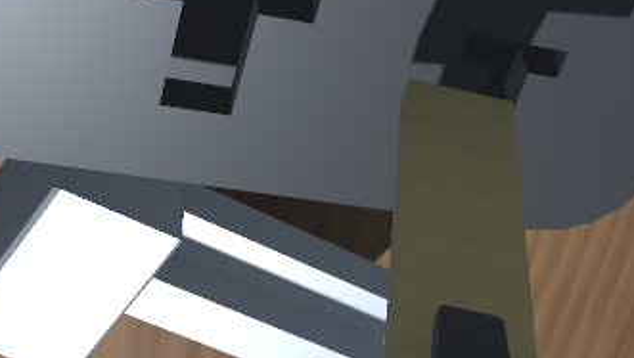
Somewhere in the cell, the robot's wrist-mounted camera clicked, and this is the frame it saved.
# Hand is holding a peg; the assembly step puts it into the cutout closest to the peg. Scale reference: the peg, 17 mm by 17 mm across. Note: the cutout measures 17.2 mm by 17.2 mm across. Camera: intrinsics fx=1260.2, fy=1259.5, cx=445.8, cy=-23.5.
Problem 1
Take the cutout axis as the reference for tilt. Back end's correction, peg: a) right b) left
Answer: a

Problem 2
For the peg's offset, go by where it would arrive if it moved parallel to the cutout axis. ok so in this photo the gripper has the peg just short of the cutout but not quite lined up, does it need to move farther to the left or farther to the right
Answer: farther to the right

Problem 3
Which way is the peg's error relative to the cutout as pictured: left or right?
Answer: Left

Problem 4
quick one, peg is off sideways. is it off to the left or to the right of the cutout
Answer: to the left

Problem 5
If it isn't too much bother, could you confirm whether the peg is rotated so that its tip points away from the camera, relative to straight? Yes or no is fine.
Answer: Yes
